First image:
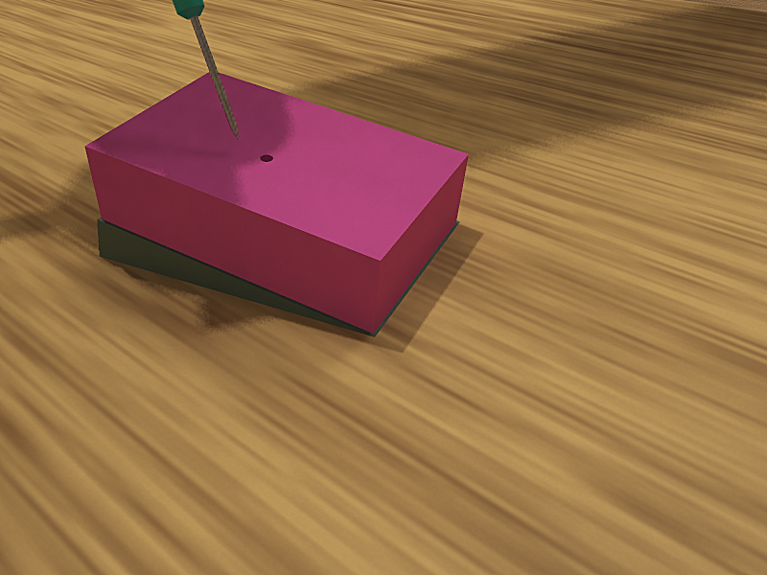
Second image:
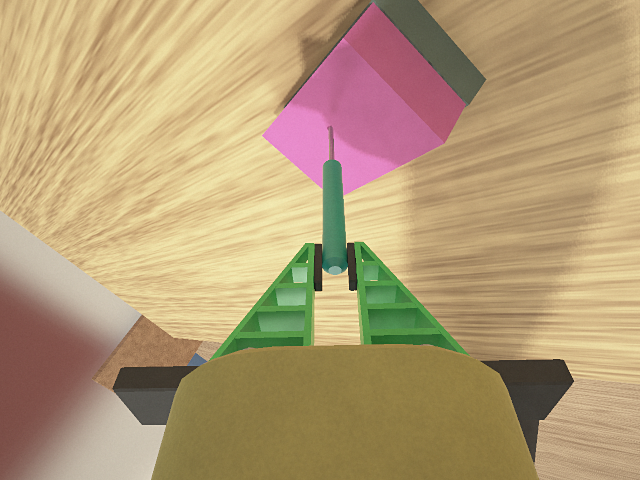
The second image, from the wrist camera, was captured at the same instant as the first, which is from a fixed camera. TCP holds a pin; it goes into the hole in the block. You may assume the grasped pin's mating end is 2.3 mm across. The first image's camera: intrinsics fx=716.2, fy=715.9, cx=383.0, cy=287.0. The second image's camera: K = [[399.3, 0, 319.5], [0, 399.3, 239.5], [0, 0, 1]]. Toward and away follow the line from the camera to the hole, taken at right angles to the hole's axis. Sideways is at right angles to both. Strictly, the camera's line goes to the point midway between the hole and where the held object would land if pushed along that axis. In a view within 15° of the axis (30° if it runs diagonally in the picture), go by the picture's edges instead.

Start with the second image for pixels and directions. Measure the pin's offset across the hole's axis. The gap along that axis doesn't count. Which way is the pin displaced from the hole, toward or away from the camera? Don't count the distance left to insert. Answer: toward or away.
toward
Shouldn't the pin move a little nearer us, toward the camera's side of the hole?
No
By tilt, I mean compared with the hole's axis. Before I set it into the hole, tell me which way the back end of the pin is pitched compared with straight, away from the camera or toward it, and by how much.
Toward the camera by 30.8°
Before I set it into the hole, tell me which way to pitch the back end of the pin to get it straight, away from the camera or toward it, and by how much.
Away from the camera by 30.8°
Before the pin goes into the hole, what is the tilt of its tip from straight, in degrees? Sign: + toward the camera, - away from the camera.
-30.8°
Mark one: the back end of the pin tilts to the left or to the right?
right
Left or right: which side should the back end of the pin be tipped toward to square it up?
Left
